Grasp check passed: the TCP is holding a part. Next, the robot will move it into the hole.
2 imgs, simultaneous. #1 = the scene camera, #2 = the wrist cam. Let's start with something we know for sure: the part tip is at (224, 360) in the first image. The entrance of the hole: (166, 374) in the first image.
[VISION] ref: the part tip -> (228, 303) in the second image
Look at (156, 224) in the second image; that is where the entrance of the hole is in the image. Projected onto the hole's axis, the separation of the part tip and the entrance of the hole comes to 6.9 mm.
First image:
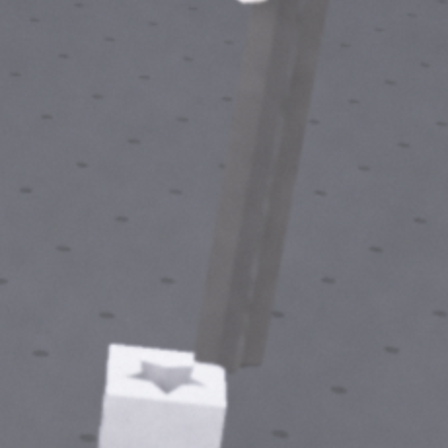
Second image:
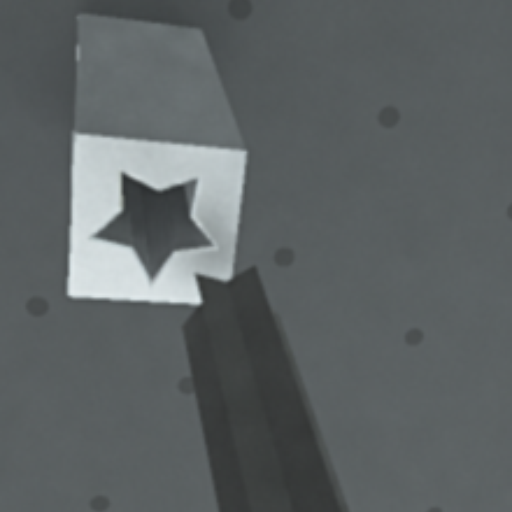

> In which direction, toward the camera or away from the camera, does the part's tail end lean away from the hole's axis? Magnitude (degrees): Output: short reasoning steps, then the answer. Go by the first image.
If it were straight, the part would be seen about 67° from end-on
It's seen about 66° from end-on
Its tail end leans 67 - 66 = 1° toward the camera, so its tip points away from the camera
Answer: Toward, 1°
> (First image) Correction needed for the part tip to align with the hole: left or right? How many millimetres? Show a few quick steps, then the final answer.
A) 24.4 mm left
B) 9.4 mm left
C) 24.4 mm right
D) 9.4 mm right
Tip at (224, 360), hole at (166, 374)
Gap along the axis ≈ 6.9 mm
Pushed straight in, it lands at (218, 397)
Its miss has a component of 54.8 px right
Scale that way ≈ 5.84 px/mm
Offset = 54.8 / 5.84 = 9.4 mm
Answer: B
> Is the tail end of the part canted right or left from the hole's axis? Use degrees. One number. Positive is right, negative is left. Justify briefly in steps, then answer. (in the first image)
Tip at (224, 360)
50 mm back along its center line: (273, 76)
If it were straight, that would be at (265, 73)
The difference has a component of 8.1 px right
At about 6.34 px/mm, that's 8.1 / 6.34 = 1.3 mm
Its tail end leans asin(1.3 / 50) = 1° that way, so its tip points left
Answer: 1
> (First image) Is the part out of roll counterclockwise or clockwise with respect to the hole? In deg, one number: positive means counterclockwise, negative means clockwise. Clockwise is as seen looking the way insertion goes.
12
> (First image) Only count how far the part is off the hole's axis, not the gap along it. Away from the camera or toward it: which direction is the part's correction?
Away from the camera.
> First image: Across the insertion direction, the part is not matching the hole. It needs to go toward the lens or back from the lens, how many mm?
Back from the lens, 6.4 mm.
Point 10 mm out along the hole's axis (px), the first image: (173, 321)
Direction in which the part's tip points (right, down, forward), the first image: [-0.11, 0.89, 0.45]
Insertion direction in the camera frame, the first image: [-0.09, 0.90, 0.43]
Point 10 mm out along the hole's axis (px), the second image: (160, 257)
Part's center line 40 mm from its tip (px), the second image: (282, 496)
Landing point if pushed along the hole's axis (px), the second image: (222, 280)
